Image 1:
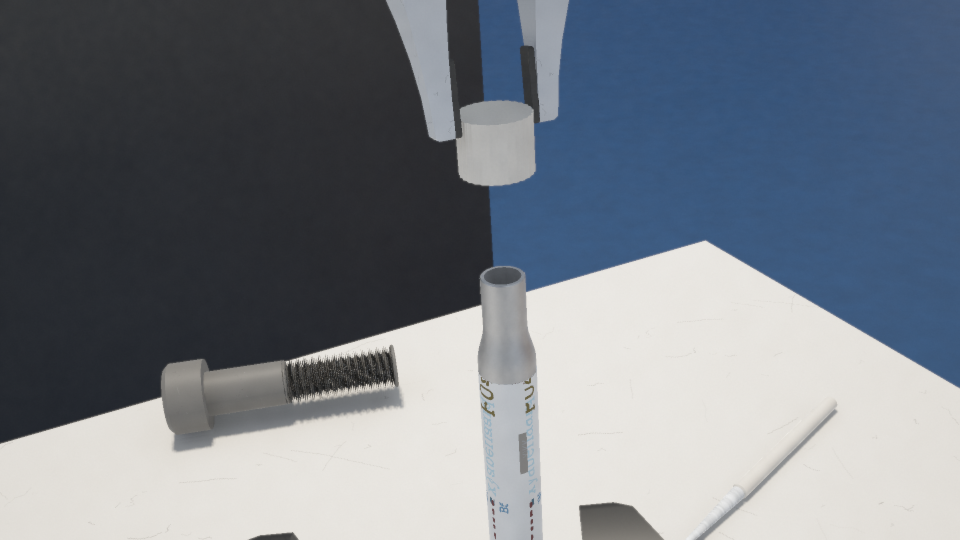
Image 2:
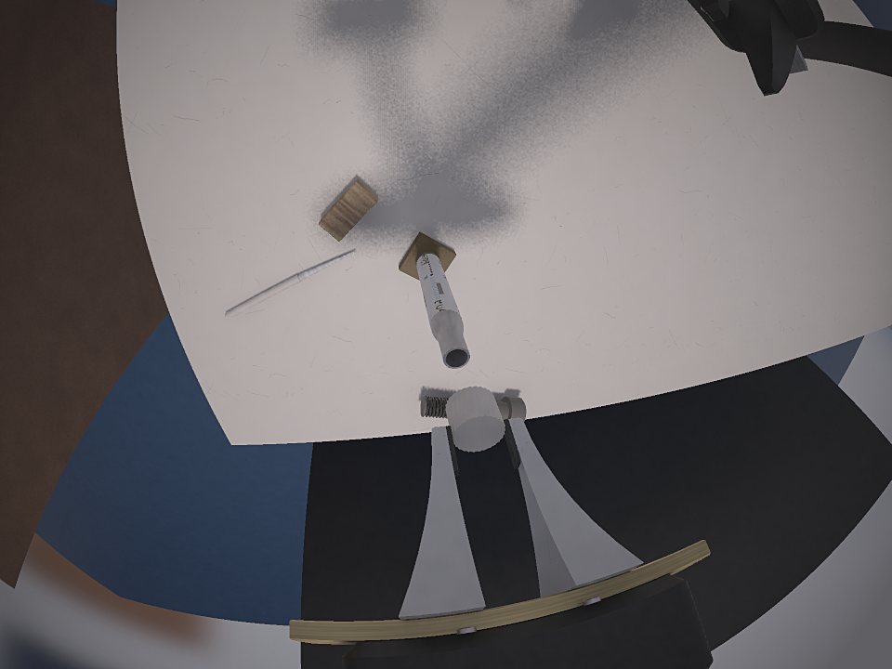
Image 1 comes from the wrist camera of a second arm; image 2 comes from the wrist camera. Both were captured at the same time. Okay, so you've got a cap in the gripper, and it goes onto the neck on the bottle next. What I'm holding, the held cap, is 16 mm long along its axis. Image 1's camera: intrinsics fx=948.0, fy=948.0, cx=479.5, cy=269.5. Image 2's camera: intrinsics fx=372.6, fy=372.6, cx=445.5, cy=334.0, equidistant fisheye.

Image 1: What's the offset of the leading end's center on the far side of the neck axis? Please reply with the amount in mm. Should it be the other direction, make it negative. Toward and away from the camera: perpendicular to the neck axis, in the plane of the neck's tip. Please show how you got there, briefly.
Image 1: leading end at (497, 171), neck at (502, 275)
Image 2: leading end at (470, 405), neck at (456, 358)
Let g be the gap along the axis, d the offset away from image 1's camera, and s the offset to the right in image 1
s ≈ 0.0 mm
In image 1 it looks 27.4 mm out along the axis: 0.89 g + 0.46 d = 27.4
In image 2 it looks -0.2 mm across the axis (right is positive): -0.64 d - 0.77 s = -0.2
Solving: g = 30.6 mm, d = 0.3 mm
Answer: 0.3
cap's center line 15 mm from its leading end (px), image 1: (494, 116)
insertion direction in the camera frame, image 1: [0.06, 0.89, 0.46]
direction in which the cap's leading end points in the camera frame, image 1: [0.06, 0.89, 0.46]
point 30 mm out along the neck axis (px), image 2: (470, 403)
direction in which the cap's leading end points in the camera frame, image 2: [-0.16, -0.55, 0.82]
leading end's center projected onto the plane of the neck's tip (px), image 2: (456, 358)
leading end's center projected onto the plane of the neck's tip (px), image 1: (502, 275)
